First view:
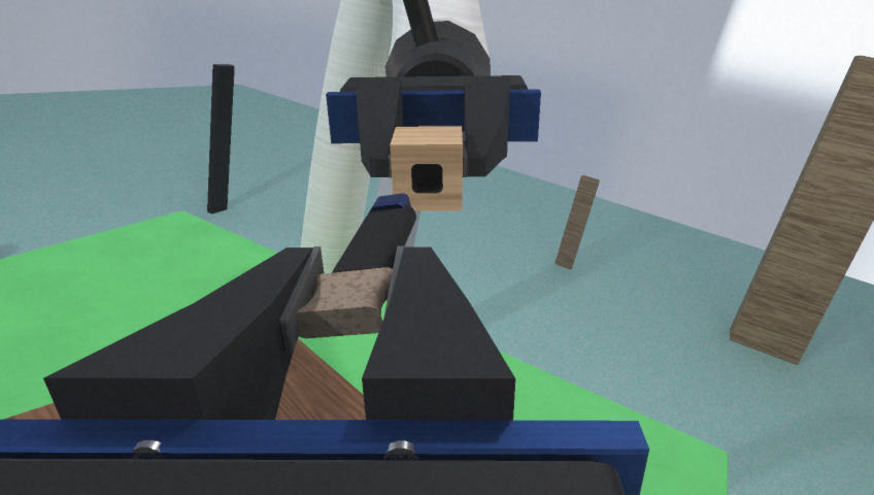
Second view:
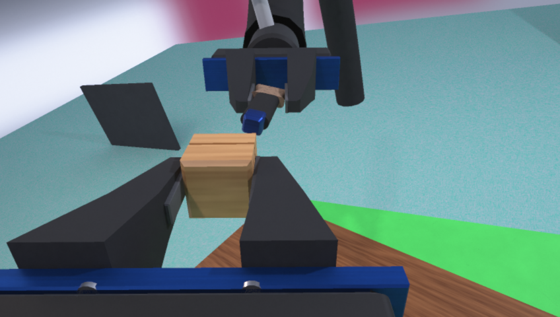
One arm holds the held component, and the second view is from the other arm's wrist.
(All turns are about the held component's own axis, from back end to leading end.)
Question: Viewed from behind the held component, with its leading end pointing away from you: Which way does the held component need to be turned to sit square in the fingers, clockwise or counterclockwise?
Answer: Clockwise

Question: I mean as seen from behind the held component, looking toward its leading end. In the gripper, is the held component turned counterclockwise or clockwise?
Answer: Counterclockwise

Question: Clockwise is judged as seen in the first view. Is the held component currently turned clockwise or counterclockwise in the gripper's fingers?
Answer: Counterclockwise

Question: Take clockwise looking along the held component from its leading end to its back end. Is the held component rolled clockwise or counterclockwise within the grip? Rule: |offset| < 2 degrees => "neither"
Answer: Clockwise
